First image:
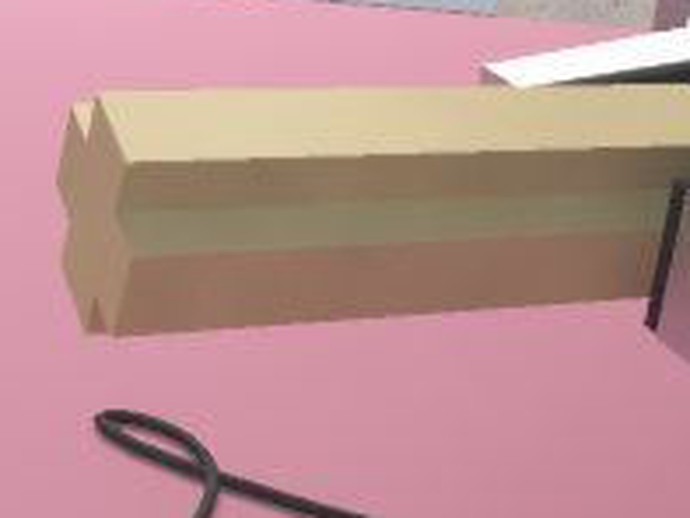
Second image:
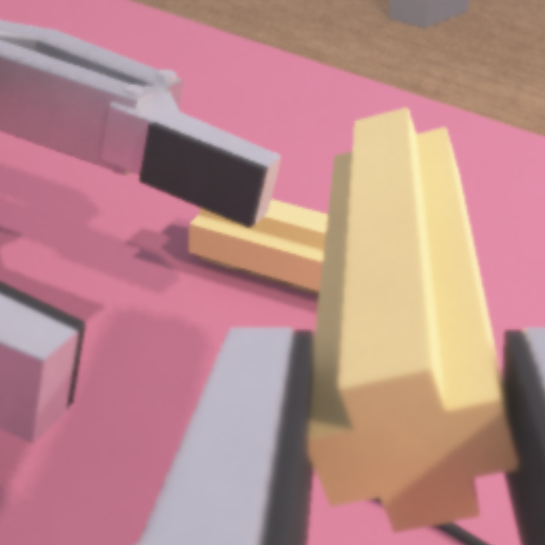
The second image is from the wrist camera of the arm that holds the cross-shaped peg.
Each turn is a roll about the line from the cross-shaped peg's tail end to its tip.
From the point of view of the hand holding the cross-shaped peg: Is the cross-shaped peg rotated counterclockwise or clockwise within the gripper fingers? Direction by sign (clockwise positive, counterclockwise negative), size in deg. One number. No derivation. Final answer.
-16
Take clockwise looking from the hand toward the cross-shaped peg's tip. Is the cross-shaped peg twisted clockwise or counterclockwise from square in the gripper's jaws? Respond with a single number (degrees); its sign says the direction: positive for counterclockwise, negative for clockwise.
16
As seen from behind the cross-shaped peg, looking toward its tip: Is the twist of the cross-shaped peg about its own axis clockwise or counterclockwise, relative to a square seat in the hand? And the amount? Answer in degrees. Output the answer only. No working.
16° counterclockwise
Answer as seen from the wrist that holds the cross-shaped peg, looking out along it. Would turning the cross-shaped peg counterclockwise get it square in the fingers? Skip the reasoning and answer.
No
